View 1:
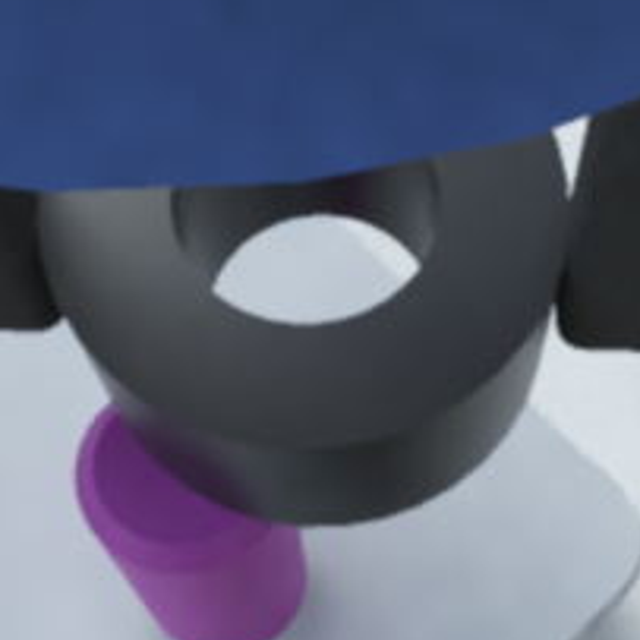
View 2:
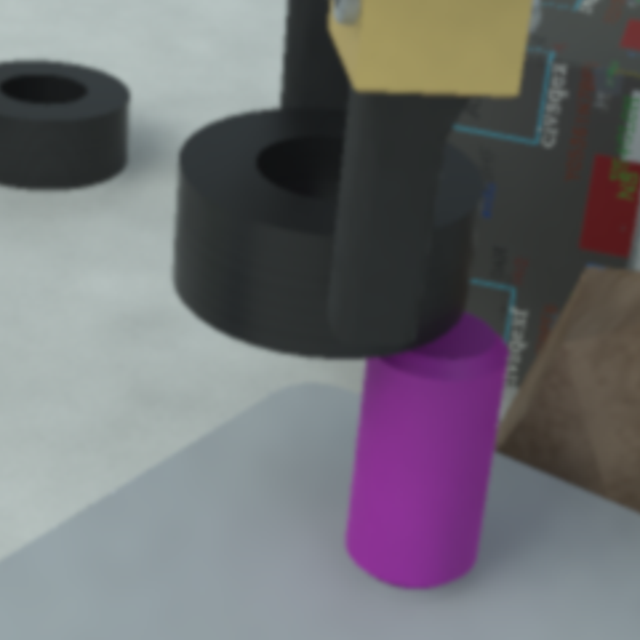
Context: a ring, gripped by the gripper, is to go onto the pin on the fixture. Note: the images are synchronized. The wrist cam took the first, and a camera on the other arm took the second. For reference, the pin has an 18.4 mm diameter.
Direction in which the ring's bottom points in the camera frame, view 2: [-0.13, 0.87, 0.47]
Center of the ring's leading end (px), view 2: [321, 284]
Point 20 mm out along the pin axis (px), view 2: [459, 190]
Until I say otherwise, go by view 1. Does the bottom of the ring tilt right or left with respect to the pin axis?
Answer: Right
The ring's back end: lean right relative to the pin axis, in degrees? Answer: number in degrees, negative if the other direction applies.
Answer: -2
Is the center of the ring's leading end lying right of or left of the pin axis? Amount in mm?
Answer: Right, 14.7 mm
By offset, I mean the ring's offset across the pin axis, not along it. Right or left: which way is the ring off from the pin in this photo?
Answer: It's off to the right.
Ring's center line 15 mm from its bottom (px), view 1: [308, 217]
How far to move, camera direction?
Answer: 10.6 mm toward the camera.
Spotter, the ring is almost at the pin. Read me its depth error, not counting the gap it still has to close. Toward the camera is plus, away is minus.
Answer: -10.6 mm
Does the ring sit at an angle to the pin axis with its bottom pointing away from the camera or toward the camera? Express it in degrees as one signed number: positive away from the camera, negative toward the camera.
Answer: -1
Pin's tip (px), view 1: [178, 464]
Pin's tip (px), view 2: [440, 332]
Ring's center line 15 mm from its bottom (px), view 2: [331, 182]
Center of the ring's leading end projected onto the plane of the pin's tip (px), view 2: [320, 289]
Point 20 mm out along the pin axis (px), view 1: [133, 354]
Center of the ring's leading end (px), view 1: [322, 317]
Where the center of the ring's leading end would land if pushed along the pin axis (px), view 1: [322, 321]
